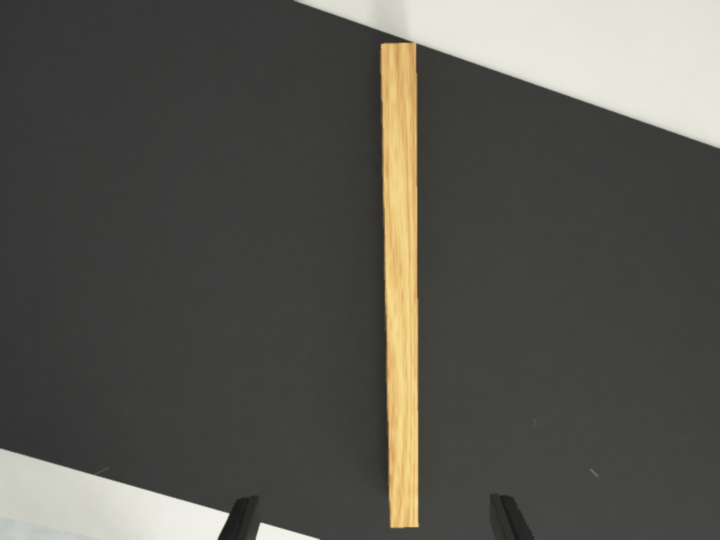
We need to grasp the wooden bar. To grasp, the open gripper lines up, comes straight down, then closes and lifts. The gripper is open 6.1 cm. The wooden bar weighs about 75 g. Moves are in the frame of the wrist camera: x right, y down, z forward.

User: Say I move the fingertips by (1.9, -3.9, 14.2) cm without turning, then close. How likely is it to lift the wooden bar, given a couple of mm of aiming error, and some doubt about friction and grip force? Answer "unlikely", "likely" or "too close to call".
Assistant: unlikely

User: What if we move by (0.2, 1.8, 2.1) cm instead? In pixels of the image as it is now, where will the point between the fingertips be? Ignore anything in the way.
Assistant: (377, 535)

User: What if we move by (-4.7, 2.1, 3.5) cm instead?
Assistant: (230, 525)

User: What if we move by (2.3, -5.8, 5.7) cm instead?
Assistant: (432, 283)

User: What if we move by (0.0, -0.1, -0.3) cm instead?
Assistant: (374, 507)

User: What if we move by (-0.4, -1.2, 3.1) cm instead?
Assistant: (359, 427)

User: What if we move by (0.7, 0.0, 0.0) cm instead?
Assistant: (401, 507)

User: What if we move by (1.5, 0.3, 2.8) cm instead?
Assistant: (418, 478)
